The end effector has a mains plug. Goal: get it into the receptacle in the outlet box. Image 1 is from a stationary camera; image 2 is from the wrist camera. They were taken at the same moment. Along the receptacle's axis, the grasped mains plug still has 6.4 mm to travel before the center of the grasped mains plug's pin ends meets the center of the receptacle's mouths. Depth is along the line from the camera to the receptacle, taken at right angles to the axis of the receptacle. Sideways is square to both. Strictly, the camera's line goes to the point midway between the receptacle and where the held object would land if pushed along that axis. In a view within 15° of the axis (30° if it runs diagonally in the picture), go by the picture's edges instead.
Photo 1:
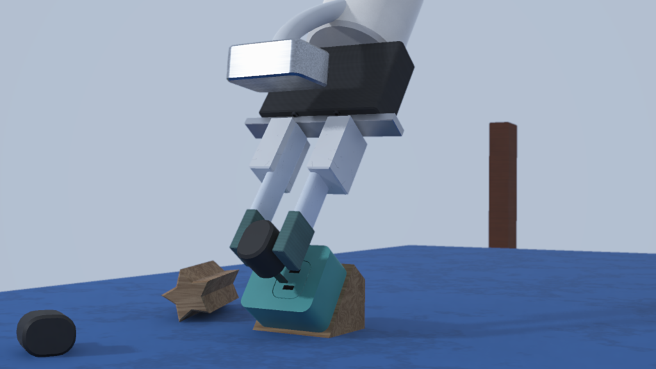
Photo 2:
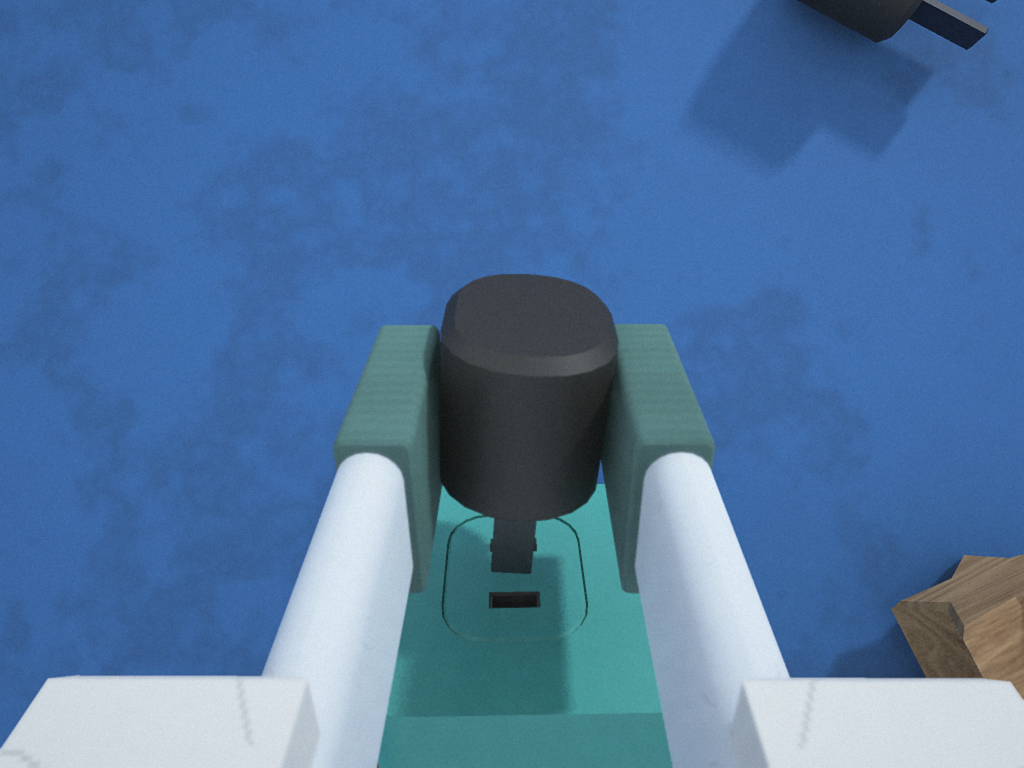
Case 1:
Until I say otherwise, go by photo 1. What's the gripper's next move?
Tilt the mains plug's tail end 4° toward the camera, pivoting on its tip. Then push it straight in.
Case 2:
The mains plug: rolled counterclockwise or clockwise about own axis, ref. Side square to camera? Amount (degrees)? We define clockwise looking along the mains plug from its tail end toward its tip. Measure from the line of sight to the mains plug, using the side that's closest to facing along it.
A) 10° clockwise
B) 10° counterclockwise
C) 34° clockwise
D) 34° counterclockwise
D
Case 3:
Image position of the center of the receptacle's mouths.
(291, 279)
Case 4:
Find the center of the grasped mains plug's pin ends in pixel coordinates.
(287, 274)
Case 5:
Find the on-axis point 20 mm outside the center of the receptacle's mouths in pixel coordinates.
(277, 262)
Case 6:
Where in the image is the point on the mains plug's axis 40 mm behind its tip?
(255, 239)
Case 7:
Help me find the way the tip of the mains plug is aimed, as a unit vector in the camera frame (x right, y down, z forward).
[0.47, 0.61, 0.64]
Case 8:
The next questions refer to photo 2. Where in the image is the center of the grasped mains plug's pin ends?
(511, 542)
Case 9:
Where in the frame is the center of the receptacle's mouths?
(514, 571)
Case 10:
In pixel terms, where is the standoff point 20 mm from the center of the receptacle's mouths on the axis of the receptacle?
(512, 476)
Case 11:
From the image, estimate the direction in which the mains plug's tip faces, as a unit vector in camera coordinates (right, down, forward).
[-0.06, 0.86, 0.51]
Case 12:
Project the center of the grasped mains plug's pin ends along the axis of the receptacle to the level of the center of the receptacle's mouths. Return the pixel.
(511, 571)
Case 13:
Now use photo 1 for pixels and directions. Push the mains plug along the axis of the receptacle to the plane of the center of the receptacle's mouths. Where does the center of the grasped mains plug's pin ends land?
(292, 279)
